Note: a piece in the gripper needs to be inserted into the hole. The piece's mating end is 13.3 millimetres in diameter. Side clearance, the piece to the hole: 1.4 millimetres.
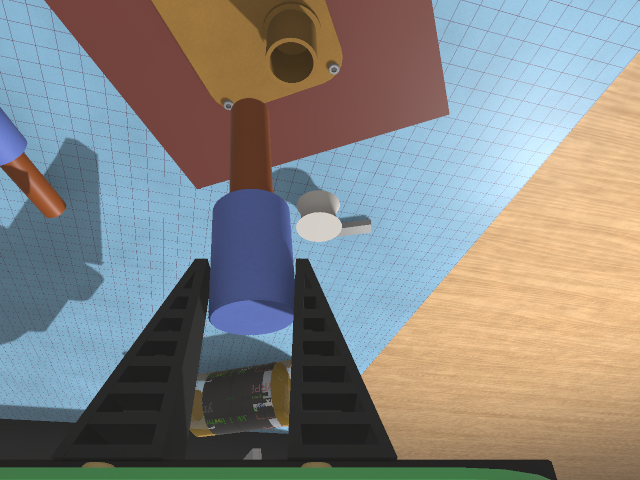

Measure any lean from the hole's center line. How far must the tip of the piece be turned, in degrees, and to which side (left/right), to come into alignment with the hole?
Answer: 4.5 degrees, right
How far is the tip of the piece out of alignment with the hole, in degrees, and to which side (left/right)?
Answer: 4.5 degrees, left
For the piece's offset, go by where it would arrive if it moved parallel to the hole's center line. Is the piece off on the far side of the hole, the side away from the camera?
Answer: Yes
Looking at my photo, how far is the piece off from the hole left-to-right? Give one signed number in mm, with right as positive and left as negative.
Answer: -13.7 mm
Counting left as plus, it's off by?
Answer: 13.7 mm
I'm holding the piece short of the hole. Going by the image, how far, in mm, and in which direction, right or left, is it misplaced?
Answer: 13.7 mm, left
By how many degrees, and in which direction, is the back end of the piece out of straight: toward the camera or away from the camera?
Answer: 4.5°, away from the camera
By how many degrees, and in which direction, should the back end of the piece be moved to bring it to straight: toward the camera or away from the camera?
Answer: 4.5°, toward the camera
